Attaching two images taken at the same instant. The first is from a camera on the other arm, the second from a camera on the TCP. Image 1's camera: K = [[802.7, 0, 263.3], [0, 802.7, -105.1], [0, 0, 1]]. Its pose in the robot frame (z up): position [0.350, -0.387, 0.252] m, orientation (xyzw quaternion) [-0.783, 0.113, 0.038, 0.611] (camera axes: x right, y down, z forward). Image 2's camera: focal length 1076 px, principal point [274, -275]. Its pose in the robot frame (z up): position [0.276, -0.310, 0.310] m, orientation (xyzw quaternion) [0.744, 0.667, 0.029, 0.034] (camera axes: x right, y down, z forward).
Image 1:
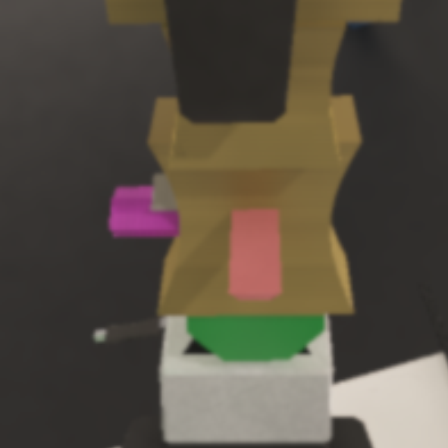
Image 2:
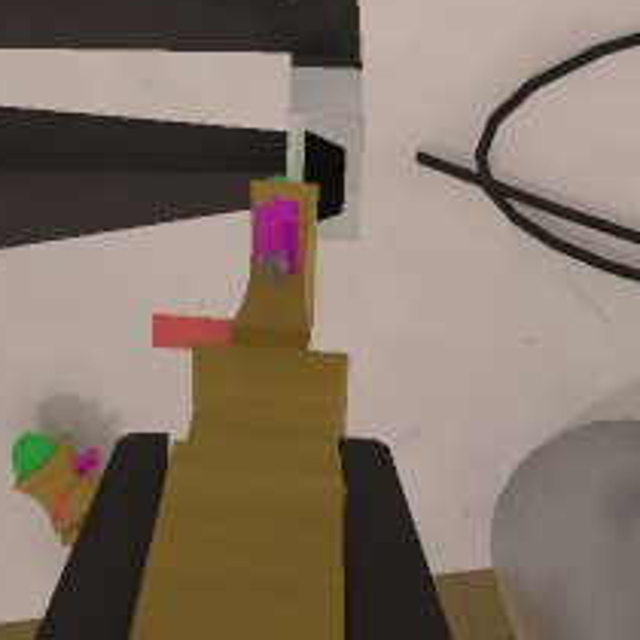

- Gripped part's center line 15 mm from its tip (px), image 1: [255, 236]
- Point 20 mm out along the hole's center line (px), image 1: [246, 183]
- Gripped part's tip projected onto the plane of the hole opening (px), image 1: [256, 368]
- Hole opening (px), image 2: [324, 180]
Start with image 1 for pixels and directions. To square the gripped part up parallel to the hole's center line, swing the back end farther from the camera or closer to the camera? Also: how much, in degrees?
2° farther
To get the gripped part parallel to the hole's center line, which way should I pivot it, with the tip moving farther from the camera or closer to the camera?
Closer
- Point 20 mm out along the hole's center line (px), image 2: [323, 311]
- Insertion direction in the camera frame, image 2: [0.05, -0.28, 0.96]
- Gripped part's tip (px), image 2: [288, 198]
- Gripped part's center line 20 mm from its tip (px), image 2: [276, 334]
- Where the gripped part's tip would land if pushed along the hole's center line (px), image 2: [288, 185]
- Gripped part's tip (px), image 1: [256, 351]
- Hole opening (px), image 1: [247, 336]
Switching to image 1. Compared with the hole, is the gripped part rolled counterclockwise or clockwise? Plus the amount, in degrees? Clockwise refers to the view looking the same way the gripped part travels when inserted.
1° counterclockwise
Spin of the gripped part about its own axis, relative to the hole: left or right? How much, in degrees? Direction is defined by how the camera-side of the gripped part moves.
1° right
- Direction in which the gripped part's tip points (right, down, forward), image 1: [0.00, 0.95, 0.32]
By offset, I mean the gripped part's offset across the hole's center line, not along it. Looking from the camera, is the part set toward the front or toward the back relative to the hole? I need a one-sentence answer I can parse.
It is set toward the front.
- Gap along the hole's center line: 2.3 mm
